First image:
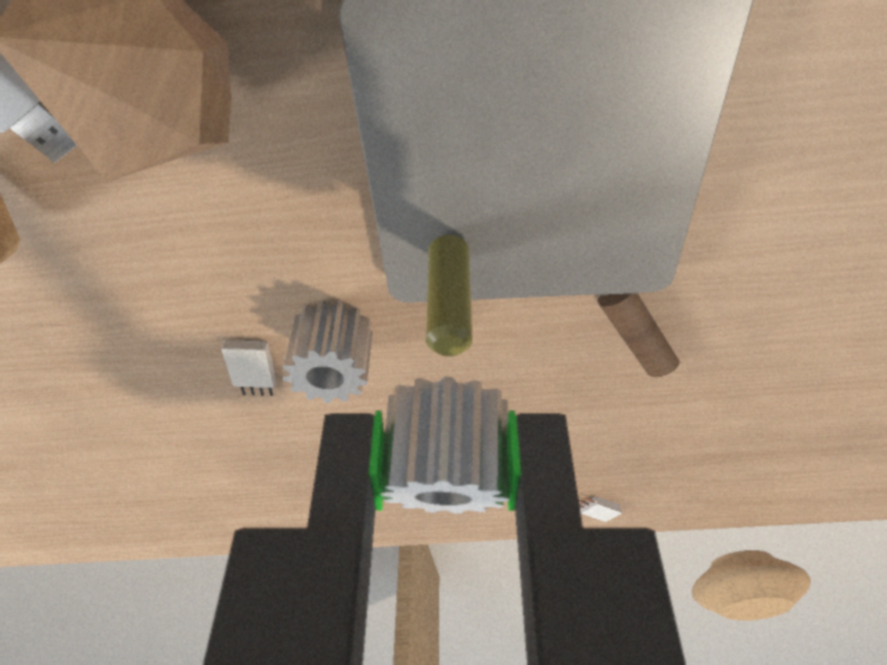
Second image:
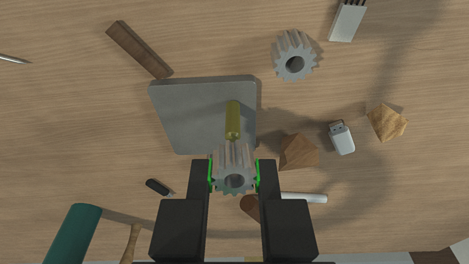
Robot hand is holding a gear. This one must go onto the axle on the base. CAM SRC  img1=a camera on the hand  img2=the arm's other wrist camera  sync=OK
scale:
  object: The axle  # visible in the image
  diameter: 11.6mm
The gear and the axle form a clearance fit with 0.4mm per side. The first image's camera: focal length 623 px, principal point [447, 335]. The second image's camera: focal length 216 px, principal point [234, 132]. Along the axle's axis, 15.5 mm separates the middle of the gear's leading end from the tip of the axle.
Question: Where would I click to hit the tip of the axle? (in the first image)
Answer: [449, 346]
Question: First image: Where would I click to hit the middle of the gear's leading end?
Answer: [448, 401]
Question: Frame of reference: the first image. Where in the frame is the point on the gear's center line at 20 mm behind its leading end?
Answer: [443, 488]
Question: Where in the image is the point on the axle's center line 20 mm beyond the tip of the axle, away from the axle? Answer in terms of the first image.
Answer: [449, 414]
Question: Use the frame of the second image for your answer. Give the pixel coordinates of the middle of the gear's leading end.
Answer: [232, 155]
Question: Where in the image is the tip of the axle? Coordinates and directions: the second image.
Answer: [232, 139]
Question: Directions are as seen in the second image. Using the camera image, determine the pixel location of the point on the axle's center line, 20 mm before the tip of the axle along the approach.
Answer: [232, 162]
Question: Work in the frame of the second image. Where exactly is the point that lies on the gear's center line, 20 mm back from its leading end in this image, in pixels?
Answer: [234, 178]
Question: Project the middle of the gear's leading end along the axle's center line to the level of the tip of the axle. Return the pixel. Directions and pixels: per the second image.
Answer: [232, 137]
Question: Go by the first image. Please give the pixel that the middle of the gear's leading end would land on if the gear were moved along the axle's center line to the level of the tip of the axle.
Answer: [448, 349]
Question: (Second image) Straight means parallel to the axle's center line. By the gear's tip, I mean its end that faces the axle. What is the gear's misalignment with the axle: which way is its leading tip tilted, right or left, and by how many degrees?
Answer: Left, 3 degrees
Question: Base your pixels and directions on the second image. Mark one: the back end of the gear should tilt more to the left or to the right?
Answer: left
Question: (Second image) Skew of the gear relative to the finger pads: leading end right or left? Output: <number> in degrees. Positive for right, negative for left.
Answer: -3
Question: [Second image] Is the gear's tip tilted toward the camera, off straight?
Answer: No.
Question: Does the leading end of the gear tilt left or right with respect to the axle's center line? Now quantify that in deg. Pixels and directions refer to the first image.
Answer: right, 3°
